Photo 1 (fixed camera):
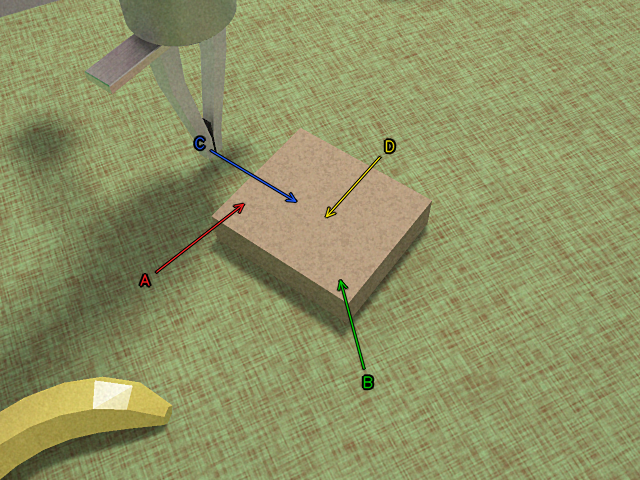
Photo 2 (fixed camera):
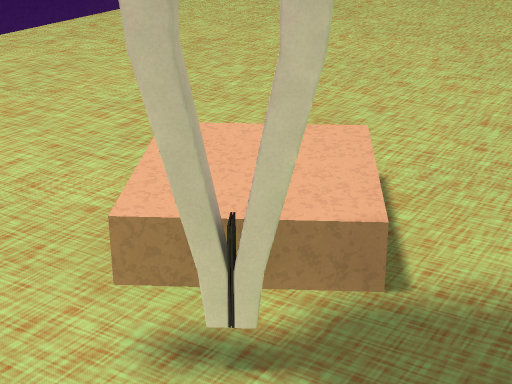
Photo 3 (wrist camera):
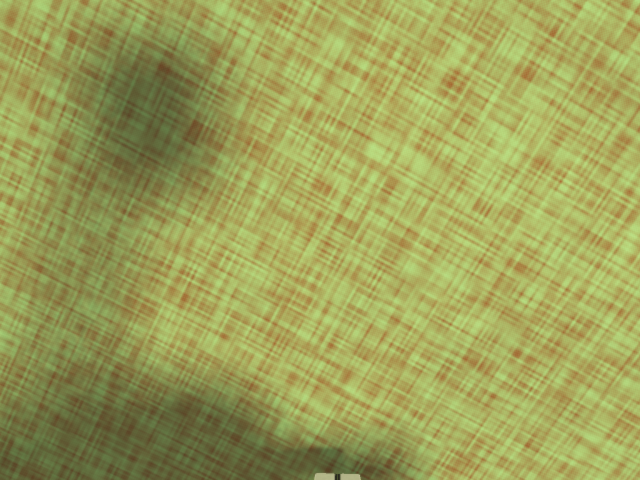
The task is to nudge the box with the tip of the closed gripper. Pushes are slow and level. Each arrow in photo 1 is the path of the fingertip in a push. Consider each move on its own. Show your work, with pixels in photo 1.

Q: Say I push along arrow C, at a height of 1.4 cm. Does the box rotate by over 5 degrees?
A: Center of mass: [322, 219]
Path: [211, 150] to [295, 201]
Looking along the push, its line passes 0.1 cm left of the center of mass.
That leaves almost no lever to turn it.
Answer: No.

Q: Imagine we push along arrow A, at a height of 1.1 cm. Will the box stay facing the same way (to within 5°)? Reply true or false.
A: Center of mass: [322, 219]
Path: [156, 272] to [243, 204]
Looking along the push, its line passes 4.6 cm left of the center of mass.
Pushing on the left turns it clockwise.
Answer: false
